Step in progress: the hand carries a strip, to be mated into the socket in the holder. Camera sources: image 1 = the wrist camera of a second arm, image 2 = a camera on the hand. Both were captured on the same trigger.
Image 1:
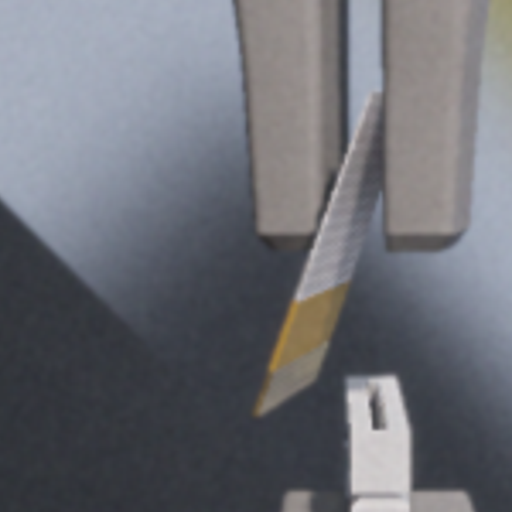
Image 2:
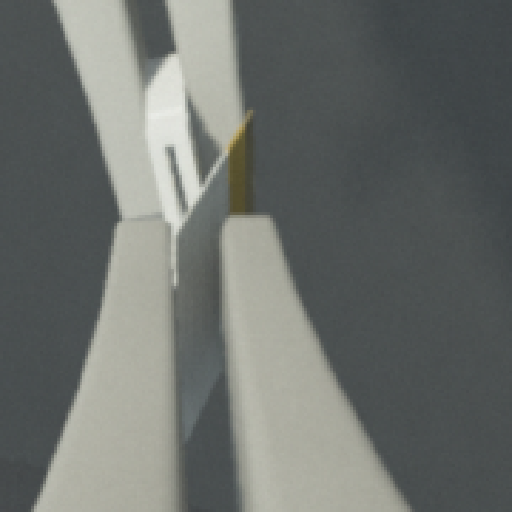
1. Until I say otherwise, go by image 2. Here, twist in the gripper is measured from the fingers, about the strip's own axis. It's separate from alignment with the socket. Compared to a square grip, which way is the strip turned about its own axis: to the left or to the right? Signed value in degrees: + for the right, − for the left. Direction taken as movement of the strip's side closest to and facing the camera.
0
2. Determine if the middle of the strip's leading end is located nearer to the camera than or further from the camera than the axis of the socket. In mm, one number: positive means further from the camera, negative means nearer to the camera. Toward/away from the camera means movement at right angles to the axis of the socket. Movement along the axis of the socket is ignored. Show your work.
Image 2: leading end at (252, 207), socket at (192, 244)
Image 1: leading end at (286, 396), socket at (375, 402)
Let g be the gap along the axis, d the offset away from image 2's camera, and s the offset to the right in image 2
s ≈ 7.5 mm
In image 2 it looks -3.7 mm out along the axis: 0.49 g + 0.87 d - 0.03 s = -3.7
In image 1 it looks 0.5 mm out along the axis: 0.99 g + 0.16 d + 0.01 s = 0.5
Solving: g = 1.2 mm, d = -4.7 mm
So: -4.7
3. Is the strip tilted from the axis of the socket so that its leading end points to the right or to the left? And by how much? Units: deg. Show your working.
Leading end at (252, 207)
20 mm back along its center line: (200, 302)
If it were straight, that would be at (265, 300)
The difference has a component of 64.8 px to the left
At about 9.54 px/mm, that's 64.8 / 9.54 = 6.8 mm
Its rear end leans asin(6.8 / 20) = 20° that way, so its leading end points to the right
So: Right, 20 deg
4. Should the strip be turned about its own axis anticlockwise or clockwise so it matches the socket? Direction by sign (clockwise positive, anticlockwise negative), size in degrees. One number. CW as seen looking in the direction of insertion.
-11
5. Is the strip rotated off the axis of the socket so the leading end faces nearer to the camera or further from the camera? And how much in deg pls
0 deg
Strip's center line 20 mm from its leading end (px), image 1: (362, 182)
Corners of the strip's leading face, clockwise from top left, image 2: (249, 114), (253, 115), (255, 297), (251, 296)
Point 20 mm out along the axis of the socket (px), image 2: (198, 340)
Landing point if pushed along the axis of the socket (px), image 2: (251, 203)
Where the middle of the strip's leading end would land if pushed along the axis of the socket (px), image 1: (286, 409)
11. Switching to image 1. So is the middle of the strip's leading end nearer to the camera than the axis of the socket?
Yes
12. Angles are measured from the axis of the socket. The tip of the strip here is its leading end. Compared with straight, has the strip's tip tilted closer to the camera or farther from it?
Farther from the camera.
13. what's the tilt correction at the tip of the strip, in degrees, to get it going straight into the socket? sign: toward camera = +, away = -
+2°
